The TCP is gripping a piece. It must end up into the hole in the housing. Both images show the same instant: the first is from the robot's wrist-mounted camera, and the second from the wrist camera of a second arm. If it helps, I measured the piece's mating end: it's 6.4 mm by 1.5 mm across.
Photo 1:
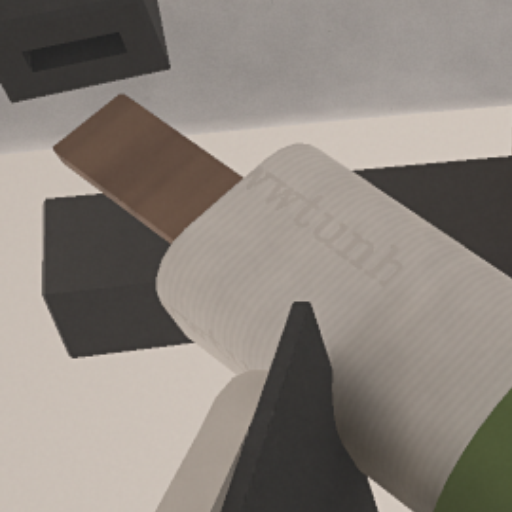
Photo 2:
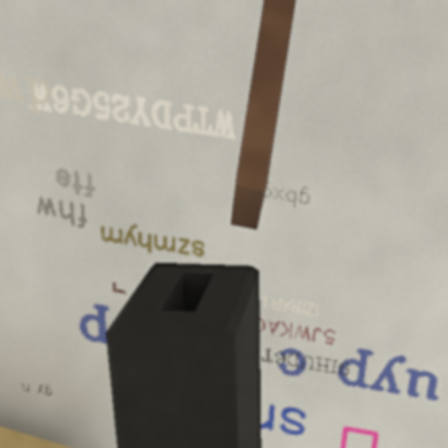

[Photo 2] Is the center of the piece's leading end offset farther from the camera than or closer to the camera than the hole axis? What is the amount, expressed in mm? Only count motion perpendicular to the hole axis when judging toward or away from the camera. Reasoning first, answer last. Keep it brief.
Photo 2: tip at [246, 209], hole at [188, 291]
Photo 1: tip at [91, 126], hole at [75, 52]
Let g be the gap along the axis, d the offset away from photo 2's camera, and s the offset to the right in photo 2
s ≈ 3.1 mm
In photo 2 it looks 3.9 mm out along the axis: 0.96 g + 0.29 d - 0.01 s = 3.9
In photo 1 it looks 0.5 mm across the axis (right is positive): 0.91 d + 0.41 s = 0.5
Solving: g = 4.4 mm, d = -0.8 mm
Final answer: 0.8 mm closer
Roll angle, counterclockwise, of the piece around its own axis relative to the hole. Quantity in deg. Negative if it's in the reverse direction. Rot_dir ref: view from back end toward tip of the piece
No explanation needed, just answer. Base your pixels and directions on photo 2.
8
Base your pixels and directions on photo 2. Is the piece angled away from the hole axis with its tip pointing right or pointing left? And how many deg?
11° left
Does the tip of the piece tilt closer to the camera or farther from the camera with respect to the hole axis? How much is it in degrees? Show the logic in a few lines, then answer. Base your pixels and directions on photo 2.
If it were straight, the piece would be seen about 77° from end-on
It's seen about 108° from end-on
Its back end leans 108 - 77 = 31° farther from the camera, so its tip points closer to the camera
Final answer: 31° closer
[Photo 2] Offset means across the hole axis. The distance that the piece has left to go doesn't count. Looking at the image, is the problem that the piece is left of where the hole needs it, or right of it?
It's right of it.
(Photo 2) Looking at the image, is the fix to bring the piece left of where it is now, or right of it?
The fix is to bring it left.
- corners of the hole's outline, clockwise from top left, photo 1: [21, 52], [119, 31], [128, 52], [31, 72]
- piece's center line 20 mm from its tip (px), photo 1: [287, 268]
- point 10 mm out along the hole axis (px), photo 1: [84, 136]
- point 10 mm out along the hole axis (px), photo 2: [177, 80]
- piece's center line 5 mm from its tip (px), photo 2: [262, 108]
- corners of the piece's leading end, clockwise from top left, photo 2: [234, 184], [266, 190], [257, 231], [229, 225]
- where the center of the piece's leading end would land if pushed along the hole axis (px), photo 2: [248, 295]
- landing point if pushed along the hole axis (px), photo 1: [86, 91]
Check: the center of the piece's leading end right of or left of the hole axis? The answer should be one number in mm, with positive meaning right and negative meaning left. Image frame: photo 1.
0.5
